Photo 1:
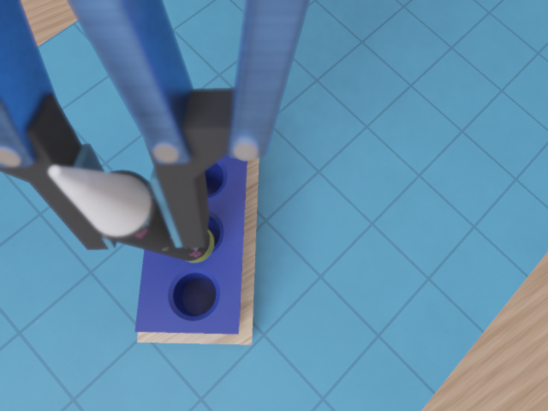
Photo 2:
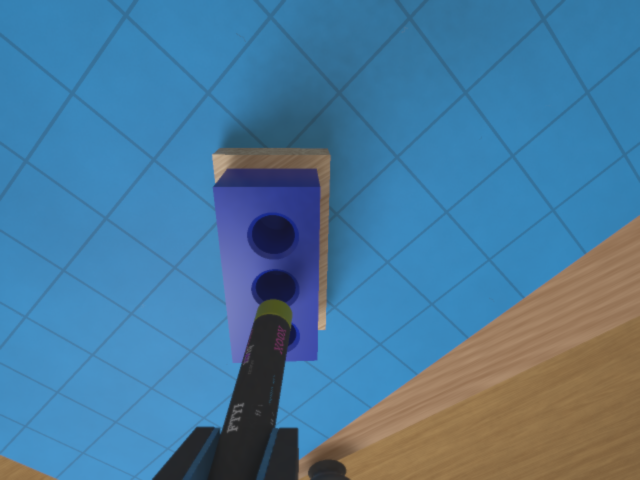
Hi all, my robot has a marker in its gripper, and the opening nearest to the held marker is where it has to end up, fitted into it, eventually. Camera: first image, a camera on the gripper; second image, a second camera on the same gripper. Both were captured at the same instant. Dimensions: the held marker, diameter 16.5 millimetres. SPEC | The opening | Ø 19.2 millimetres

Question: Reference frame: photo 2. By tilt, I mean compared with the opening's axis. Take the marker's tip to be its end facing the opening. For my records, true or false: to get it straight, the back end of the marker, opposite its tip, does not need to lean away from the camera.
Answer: True
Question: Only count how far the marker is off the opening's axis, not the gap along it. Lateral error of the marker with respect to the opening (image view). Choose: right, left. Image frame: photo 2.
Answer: Right
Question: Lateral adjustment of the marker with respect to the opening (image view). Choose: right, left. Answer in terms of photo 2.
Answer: Left
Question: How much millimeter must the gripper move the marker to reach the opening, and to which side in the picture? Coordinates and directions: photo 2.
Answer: 0.9 mm to the left
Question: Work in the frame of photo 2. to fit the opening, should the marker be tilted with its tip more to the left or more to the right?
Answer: left
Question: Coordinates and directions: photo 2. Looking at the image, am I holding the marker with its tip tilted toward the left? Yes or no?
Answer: No
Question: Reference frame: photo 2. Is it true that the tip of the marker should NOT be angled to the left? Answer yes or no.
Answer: no
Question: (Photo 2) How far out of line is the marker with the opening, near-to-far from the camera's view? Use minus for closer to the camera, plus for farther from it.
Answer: +6.6 mm
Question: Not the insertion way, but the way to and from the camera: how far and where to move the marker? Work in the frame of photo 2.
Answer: 6.6 mm closer to the camera
